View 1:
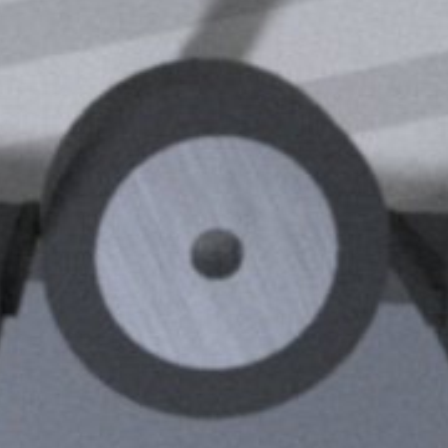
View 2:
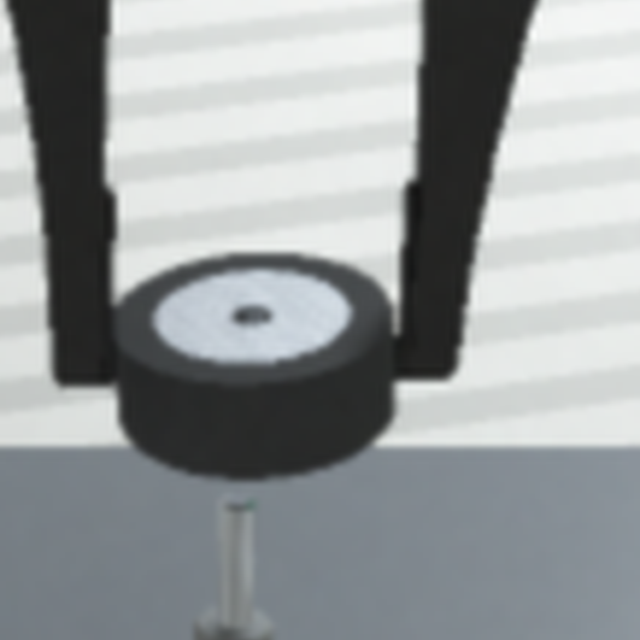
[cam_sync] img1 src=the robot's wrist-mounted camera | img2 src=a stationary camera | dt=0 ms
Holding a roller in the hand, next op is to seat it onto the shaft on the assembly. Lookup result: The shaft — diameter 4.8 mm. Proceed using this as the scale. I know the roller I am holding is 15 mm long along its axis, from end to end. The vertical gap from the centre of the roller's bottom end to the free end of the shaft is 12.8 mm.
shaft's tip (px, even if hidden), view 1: (214, 188)
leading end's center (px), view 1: (200, 214)
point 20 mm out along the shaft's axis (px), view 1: (223, 231)
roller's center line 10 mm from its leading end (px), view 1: (211, 241)
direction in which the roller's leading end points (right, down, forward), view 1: [-0.06, -0.19, 0.98]
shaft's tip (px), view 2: (238, 498)
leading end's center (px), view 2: (257, 414)
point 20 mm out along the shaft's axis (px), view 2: (242, 367)
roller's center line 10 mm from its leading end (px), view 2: (253, 347)
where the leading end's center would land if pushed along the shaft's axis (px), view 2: (254, 497)
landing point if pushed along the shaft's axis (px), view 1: (196, 188)
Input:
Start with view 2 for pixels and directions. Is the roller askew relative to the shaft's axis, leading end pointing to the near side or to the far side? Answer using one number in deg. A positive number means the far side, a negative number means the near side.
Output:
-1
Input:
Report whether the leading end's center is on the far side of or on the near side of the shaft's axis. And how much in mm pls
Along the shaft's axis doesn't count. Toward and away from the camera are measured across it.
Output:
0 mm
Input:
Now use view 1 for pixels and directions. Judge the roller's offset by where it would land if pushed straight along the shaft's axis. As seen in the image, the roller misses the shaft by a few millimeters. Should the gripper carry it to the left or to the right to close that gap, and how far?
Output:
To the right, 2 mm
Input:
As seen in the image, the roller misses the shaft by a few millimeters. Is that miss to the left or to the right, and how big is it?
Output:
To the left, 2 mm
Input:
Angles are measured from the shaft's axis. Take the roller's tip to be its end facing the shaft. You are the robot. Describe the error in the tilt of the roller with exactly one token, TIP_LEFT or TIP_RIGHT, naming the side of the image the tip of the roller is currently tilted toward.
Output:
TIP_LEFT
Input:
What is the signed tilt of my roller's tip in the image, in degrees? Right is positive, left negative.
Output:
-4°
